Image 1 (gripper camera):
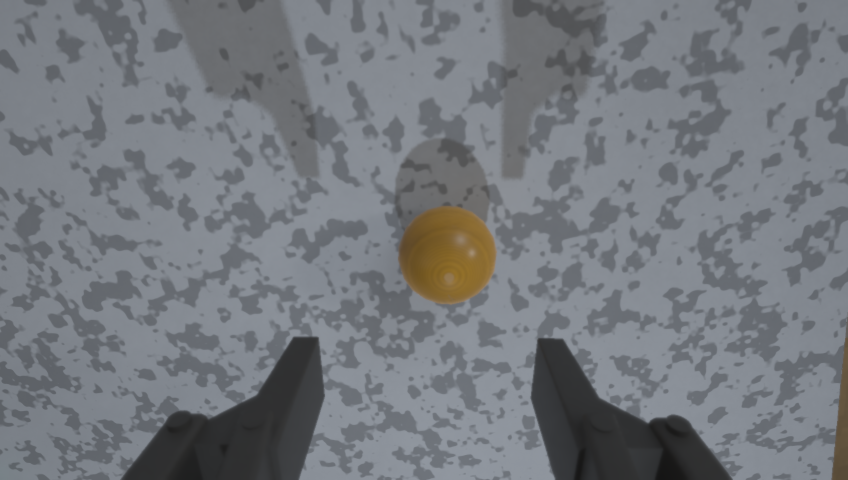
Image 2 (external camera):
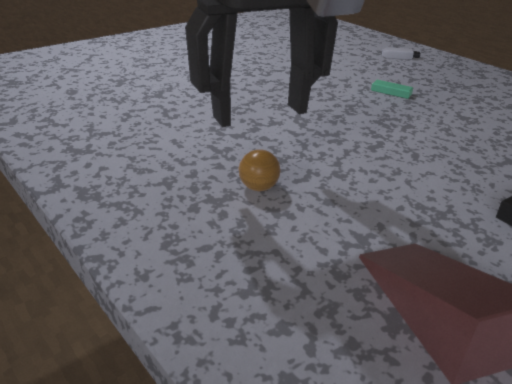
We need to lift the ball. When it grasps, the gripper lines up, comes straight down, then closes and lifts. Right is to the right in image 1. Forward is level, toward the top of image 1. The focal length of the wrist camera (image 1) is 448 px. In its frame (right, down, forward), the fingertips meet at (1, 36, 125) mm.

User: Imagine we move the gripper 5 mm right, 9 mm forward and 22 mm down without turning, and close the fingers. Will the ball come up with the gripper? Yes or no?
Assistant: No

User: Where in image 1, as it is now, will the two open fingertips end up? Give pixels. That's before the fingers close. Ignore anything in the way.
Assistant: (351, 300) and (538, 301)

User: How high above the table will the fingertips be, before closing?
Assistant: 37 mm
